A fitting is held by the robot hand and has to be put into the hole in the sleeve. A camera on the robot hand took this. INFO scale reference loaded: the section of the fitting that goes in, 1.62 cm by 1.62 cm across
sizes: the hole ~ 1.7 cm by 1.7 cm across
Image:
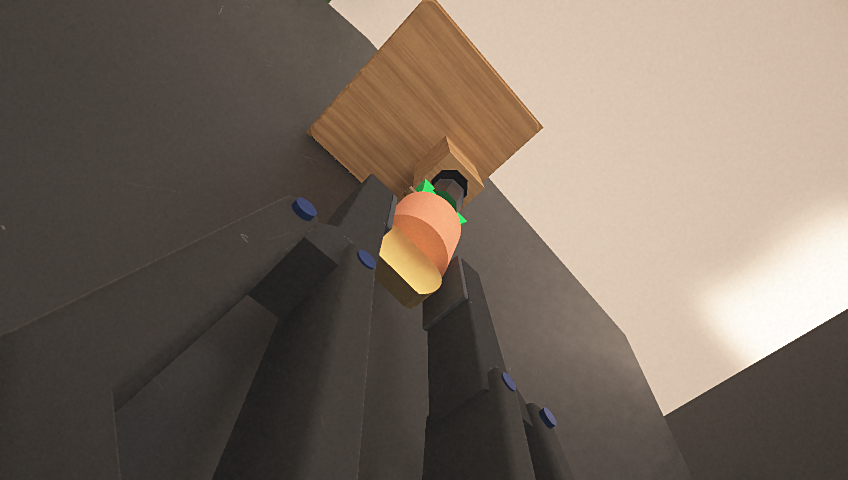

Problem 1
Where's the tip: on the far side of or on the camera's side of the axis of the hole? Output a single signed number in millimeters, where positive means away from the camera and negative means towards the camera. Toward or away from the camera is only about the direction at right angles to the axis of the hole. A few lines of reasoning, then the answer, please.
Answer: Tip at (447, 194), hole at (449, 187)
Gap along the axis ≈ 6.8 mm
Pushed straight in, it lands at (446, 190)
Its miss has a component of 2.2 px away from the camera
Scale that way ≈ 1.93 px/mm
Offset = 2.2 / 1.93 = 1.1 mm
Answer: +1.1
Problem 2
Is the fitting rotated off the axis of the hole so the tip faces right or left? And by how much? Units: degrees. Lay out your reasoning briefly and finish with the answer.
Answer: Tip at (447, 194)
50 mm back along its center line: (422, 232)
If it were straight, that would be at (453, 236)
The difference has a component of 30.8 px left
At about 2.67 px/mm, that's 30.8 / 2.67 = 11.5 mm
Its tail end leans asin(11.5 / 50) = 13° that way, so its tip points right
Answer: right, 13°
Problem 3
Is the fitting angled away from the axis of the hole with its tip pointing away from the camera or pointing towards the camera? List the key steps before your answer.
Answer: Tip at (447, 194)
50 mm back along its center line: (422, 232)
If it were straight, that would be at (453, 236)
The difference has a component of 7.8 px towards the camera
At about 2.46 px/mm, that's 7.8 / 2.46 = 3.2 mm
Its tail end leans asin(3.2 / 50) = 4° that way, so its tip points away from the camera
Answer: away
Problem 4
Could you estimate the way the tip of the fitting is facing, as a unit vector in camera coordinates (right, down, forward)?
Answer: [0.24, -0.38, 0.89]
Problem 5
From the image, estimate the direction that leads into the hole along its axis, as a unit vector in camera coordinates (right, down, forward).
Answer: [0.00, -0.41, 0.91]
